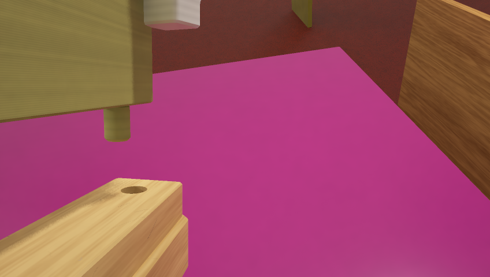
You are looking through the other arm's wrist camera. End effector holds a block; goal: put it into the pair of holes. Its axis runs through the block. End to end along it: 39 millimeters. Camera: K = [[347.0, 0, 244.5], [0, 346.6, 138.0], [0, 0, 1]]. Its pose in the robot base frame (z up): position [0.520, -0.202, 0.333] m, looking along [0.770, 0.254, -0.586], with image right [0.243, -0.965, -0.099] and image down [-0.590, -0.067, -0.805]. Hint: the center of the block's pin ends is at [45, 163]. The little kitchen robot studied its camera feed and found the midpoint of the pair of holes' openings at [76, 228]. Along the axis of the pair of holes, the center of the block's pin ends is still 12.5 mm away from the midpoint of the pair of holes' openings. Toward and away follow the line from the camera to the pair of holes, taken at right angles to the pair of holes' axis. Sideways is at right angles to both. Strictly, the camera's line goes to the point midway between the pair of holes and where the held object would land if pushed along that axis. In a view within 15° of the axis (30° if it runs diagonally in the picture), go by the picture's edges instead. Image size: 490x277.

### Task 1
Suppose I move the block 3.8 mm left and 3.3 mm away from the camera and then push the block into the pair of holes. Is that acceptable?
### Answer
No. That move goes the wrong way. Shift the block 3.8 mm right and 3.3 mm away from the camera. Then slide it straight in.

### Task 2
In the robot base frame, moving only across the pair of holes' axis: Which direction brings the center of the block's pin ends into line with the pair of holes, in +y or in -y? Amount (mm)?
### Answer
-y, 0.5 mm

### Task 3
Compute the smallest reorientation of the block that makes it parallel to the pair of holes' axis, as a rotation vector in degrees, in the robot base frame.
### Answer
[0, 0, 0]

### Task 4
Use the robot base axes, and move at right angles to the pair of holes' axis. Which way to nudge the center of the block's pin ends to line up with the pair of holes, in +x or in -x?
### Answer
+x

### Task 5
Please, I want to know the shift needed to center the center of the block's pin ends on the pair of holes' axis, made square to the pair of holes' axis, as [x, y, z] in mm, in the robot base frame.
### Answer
[4.5, -0.5, -2.4]

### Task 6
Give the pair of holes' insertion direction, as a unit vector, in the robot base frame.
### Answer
[-0.47, 0.00, -0.88]

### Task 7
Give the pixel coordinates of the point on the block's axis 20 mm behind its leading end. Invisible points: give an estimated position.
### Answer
[37, 28]

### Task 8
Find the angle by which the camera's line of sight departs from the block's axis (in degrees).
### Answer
78°

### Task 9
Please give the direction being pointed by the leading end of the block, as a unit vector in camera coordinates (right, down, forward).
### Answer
[-0.03, 0.99, 0.16]

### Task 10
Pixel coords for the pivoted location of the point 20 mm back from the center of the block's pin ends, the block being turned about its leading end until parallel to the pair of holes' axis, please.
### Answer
[37, 28]
